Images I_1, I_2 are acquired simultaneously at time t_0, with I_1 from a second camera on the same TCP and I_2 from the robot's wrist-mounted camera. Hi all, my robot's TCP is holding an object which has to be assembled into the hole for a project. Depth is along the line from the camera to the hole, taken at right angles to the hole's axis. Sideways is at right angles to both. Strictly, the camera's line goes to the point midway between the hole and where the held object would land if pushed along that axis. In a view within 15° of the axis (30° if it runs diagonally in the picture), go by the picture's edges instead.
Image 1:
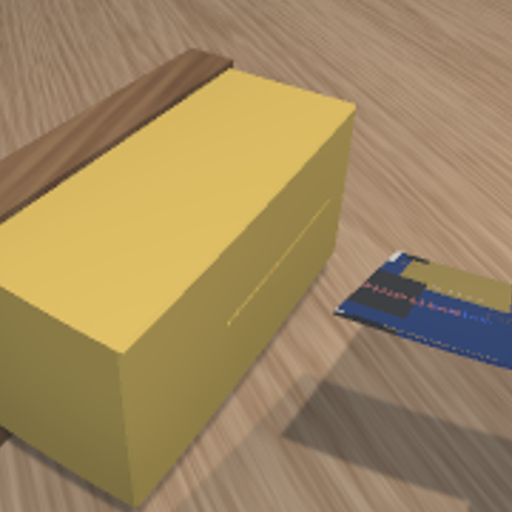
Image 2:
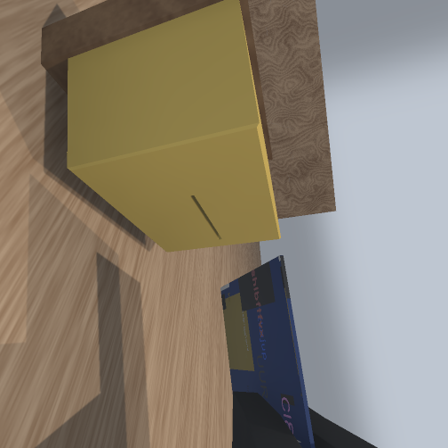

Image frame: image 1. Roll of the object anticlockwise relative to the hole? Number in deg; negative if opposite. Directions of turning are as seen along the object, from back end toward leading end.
-25

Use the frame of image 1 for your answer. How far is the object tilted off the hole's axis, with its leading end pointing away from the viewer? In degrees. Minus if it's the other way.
-1

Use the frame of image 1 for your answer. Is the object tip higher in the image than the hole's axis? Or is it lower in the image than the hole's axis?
higher

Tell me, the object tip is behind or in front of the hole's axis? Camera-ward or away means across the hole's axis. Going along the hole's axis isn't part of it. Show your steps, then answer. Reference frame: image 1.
Image 1: leading end at (370, 277), hole at (285, 254)
Image 2: leading end at (245, 274), hole at (208, 220)
Let g be the gap along the axis, d the offset away from image 1's camera, and s the offset downward in image 1
s ≈ -1.4 mm
In image 1 it looks 17.8 mm out along the axis: 0.96 g + 0.29 d = 17.8
In image 2 it looks 9.6 mm across the axis (right is positive): -0.54 d - 0.84 s = 9.6
Solving: g = 23.3 mm, d = -15.6 mm
=> in front

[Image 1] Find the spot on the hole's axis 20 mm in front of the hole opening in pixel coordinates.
(365, 282)

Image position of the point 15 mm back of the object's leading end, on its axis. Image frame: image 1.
(440, 299)

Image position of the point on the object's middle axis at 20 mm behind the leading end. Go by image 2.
(254, 339)

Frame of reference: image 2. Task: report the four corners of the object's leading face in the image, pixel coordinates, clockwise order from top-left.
(221, 286), (277, 256), (281, 256), (223, 286)

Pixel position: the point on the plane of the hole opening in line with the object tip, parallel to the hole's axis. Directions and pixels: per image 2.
(236, 206)

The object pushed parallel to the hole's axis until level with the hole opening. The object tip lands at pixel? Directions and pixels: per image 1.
(267, 240)

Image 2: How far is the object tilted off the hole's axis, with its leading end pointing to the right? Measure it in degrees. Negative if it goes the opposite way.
0
